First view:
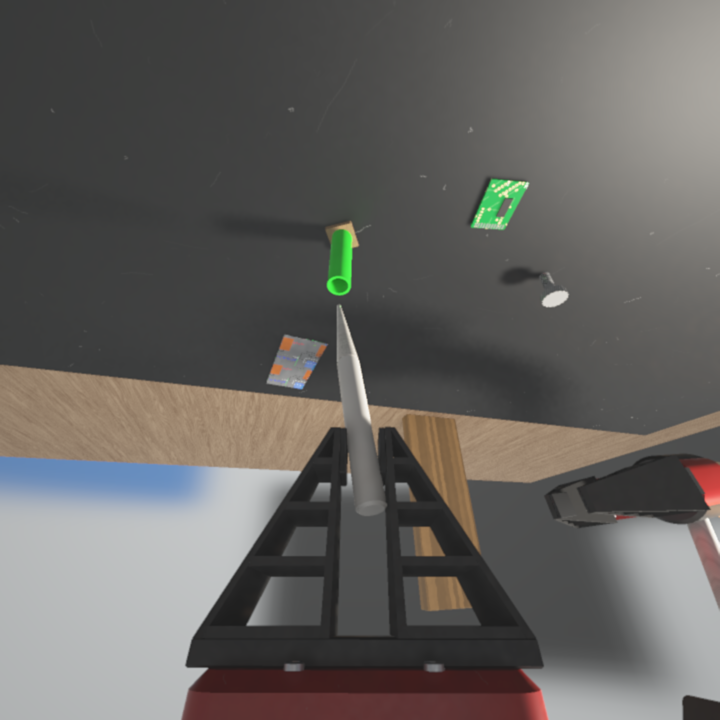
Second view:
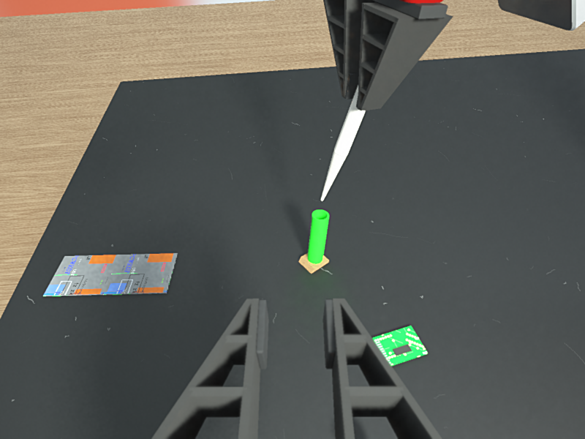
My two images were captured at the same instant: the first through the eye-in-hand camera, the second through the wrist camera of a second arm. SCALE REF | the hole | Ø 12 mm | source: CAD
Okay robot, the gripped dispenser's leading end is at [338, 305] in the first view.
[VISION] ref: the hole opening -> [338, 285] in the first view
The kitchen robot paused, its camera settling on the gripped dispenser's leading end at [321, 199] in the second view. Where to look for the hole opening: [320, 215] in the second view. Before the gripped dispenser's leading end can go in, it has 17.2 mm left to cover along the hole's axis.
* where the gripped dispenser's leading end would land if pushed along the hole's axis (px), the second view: [319, 215]
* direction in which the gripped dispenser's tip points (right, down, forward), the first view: [-0.14, -0.69, 0.71]
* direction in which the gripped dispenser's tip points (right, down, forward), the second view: [-0.23, 0.69, 0.68]
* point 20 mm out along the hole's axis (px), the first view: [337, 307]

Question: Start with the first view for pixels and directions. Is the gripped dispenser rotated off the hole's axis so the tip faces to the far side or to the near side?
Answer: far side

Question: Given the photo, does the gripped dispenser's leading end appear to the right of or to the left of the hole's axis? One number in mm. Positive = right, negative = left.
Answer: 1
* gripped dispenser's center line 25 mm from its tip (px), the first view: [343, 332]
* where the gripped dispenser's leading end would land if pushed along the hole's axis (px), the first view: [339, 287]
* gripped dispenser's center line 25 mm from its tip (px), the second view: [331, 176]

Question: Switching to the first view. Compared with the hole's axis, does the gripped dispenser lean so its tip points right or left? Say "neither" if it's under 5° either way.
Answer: left

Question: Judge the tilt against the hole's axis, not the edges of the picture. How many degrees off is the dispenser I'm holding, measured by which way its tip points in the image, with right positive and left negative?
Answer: -7.1°
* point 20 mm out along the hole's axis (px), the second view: [323, 196]
